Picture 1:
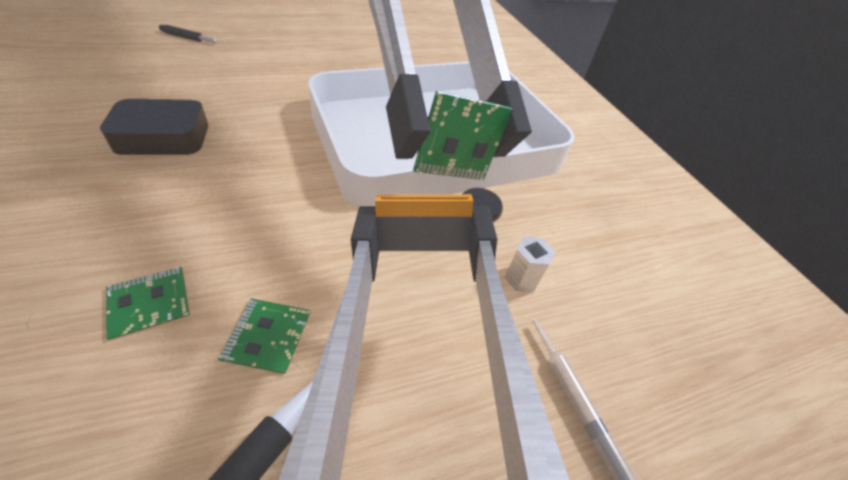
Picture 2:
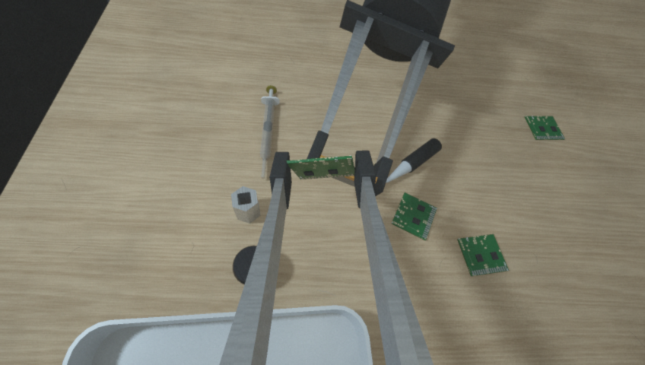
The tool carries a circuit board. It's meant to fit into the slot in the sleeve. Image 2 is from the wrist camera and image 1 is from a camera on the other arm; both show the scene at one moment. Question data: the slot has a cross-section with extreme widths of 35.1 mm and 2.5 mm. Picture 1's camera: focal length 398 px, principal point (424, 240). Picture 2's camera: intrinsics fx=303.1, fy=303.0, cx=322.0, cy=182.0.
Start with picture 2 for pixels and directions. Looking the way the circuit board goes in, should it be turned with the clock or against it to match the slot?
With it

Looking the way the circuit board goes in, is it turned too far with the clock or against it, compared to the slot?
Against it

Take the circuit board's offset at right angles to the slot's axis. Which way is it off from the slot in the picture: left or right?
Left

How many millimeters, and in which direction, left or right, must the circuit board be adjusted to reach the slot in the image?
13 mm, right

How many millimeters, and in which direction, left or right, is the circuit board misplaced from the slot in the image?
13 mm, left

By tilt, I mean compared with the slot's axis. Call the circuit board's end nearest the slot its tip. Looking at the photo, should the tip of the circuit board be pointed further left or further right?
It should be pointed further left.

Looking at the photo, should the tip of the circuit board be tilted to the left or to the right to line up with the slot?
To the left.

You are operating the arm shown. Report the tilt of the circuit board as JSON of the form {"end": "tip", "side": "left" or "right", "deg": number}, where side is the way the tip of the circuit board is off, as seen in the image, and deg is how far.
{"end": "tip", "side": "right", "deg": 15.0}

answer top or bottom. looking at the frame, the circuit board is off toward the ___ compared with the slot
bottom

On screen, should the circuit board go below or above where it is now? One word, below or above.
above

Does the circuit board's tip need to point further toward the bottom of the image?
No

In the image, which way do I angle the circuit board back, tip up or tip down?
Tip up
